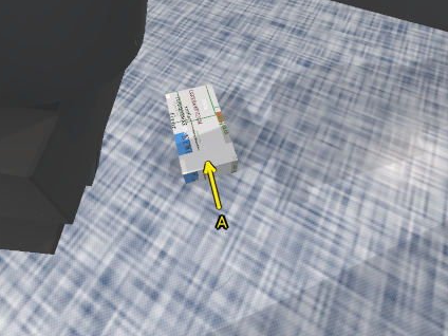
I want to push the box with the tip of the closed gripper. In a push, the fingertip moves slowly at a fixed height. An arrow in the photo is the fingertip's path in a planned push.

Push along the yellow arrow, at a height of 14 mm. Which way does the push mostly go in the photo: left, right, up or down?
up

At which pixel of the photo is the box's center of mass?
(199, 131)

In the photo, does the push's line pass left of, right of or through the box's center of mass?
Through it

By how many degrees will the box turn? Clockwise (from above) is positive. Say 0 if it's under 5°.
0
